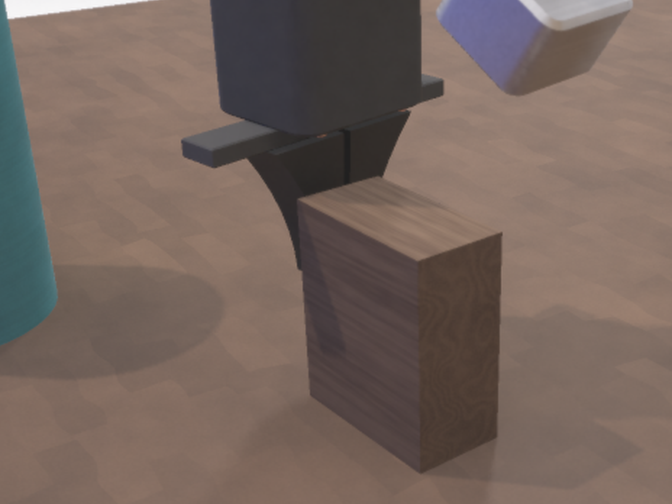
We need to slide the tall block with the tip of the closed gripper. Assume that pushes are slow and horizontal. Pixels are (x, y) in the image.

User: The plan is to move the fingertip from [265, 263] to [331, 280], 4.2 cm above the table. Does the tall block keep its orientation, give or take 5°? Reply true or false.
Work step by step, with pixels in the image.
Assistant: In the image, it goes mostly right.
The center of mass is at [398, 320]. Projected to the push's height, it's at [398, 297].
The push's line passes through the center of mass.
Pushing right, through the center of mass, slides it with almost no turn.
Answer: true
